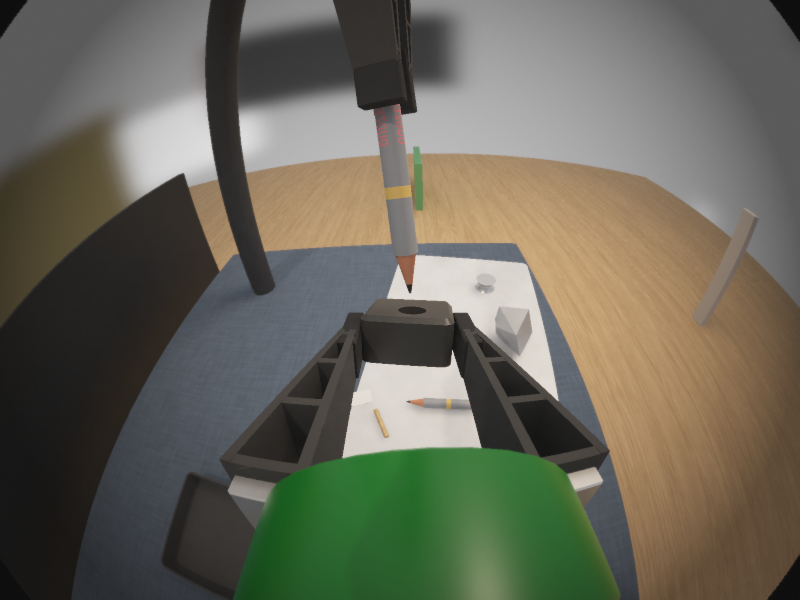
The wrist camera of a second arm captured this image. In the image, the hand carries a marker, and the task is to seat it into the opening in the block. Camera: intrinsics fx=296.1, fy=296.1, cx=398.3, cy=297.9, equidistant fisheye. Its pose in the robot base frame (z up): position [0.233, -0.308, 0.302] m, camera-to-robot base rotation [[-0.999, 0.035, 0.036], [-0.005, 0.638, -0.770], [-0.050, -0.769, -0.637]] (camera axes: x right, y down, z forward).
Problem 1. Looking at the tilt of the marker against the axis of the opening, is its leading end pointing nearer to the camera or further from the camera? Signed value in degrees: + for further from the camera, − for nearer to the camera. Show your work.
If it were straight, the marker would be seen about 77° from end-on
It's seen about 69° from end-on
Its tail end leans 77 - 69 = 8° nearer to the camera, so its leading end points further from the camera
Answer: 8

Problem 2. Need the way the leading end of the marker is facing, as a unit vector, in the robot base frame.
[-0.08, 0.31, -0.95]

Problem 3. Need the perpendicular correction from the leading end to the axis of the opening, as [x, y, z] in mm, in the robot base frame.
[-1.2, -1.2, -0.6]

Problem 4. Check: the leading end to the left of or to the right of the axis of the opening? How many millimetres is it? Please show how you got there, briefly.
Leading end at [410, 292], opening at [412, 310]
Gap along the axis ≈ 9.0 mm
Pushed straight in, it lands at [409, 310]
Its miss has a component of 2.4 px to the left
Scale that way ≈ 2.04 px/mm
Offset = 2.4 / 2.04 = 1.2 mm
Answer: Left, 1.2 mm

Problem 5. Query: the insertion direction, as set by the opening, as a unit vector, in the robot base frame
[0.06, 0.44, -0.90]

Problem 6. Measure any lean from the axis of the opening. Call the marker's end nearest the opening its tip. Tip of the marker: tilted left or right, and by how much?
Right by 7°

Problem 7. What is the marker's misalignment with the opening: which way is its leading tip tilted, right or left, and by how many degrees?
Right, 7 degrees

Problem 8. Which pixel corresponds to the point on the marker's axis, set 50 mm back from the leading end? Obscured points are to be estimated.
[397, 187]

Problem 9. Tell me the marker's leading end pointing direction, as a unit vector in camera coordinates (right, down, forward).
[0.12, 0.92, 0.37]

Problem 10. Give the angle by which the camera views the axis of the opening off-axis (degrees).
74°
